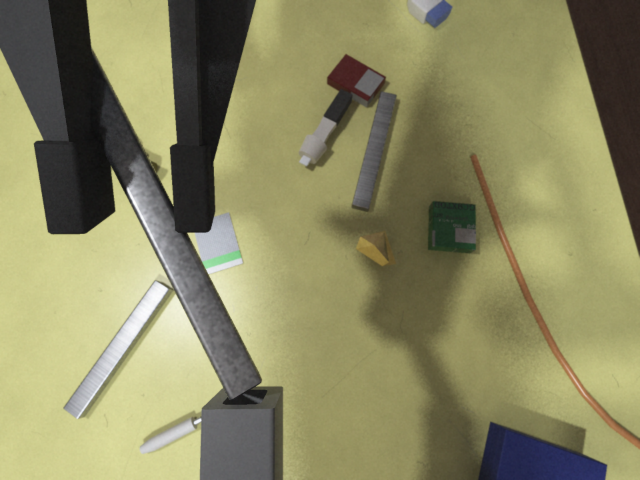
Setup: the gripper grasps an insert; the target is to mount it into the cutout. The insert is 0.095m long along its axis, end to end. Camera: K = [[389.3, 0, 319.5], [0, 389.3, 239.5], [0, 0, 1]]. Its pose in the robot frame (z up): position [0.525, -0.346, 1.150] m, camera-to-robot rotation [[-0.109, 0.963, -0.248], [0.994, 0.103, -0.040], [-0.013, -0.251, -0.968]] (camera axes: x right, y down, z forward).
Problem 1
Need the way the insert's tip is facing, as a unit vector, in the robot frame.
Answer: [0.81, 0.56, -0.16]

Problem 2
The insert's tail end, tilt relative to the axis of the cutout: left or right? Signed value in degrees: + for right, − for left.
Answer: -28

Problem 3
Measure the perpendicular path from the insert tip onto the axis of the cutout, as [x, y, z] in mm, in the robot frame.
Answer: [0.0, 0.1, -0.1]

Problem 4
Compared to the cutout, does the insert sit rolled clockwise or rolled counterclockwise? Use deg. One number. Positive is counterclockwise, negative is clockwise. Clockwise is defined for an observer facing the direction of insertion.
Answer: 13

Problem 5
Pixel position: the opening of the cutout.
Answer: (246, 396)

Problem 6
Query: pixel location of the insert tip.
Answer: (246, 387)

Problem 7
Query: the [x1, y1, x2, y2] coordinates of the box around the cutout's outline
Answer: [220, 389, 268, 404]

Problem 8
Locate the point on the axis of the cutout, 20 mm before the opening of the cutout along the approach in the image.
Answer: (247, 310)

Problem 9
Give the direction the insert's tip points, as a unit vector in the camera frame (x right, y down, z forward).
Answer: [0.47, 0.88, -0.07]

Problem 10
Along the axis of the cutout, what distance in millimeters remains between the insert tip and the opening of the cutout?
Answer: 2.2 mm

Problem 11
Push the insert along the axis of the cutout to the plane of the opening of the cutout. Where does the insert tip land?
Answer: (245, 396)

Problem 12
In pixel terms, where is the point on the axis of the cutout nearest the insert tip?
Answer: (246, 387)

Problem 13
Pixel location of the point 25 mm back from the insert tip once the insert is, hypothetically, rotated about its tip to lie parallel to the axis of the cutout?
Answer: (247, 280)
